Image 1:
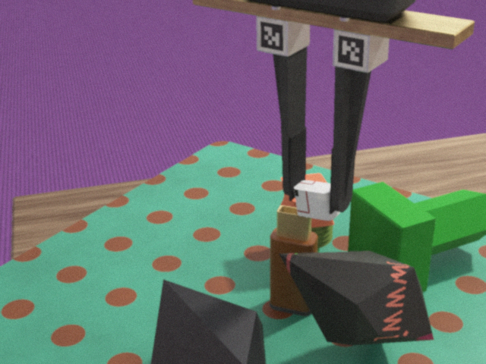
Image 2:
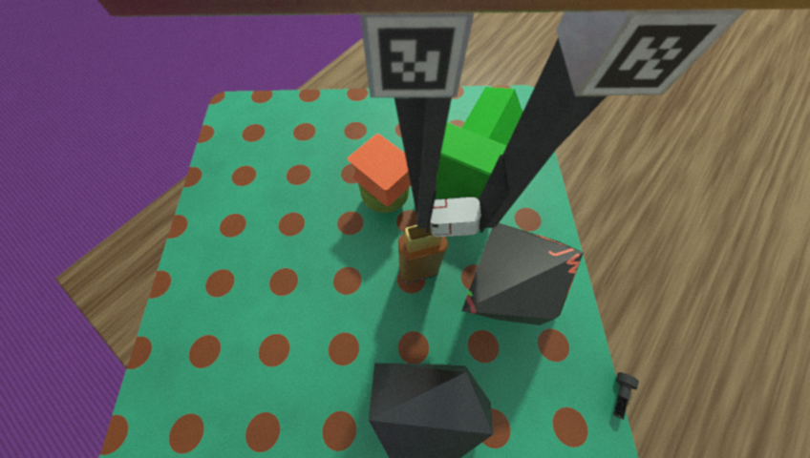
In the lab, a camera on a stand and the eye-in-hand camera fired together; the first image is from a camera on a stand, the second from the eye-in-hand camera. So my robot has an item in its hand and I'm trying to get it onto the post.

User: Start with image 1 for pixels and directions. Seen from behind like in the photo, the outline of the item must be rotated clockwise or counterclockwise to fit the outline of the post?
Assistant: counterclockwise
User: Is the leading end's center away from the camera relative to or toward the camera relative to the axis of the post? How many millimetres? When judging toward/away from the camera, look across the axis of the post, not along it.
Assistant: toward, 5.1 mm
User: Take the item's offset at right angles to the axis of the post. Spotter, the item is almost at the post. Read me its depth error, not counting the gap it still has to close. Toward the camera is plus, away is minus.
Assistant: +5.1 mm
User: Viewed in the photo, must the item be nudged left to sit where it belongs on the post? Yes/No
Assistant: Yes
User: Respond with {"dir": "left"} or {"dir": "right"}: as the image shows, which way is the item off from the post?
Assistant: {"dir": "right"}
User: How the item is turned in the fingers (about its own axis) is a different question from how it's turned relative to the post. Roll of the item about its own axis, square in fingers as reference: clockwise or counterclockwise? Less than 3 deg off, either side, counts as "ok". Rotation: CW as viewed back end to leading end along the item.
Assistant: ok
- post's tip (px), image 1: [294, 211]
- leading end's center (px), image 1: [318, 213]
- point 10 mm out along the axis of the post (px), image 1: [294, 194]
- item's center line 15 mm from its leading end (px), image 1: [315, 187]
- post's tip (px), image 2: [424, 230]
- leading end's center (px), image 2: [454, 224]
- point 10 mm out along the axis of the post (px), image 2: [426, 220]
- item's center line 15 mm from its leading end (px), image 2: [453, 210]
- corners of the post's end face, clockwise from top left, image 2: [404, 228], [440, 219], [445, 232], [408, 242]
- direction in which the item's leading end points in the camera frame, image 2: [0.17, 0.37, 0.91]
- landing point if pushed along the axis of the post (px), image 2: [453, 226]
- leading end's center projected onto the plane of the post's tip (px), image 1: [318, 216]
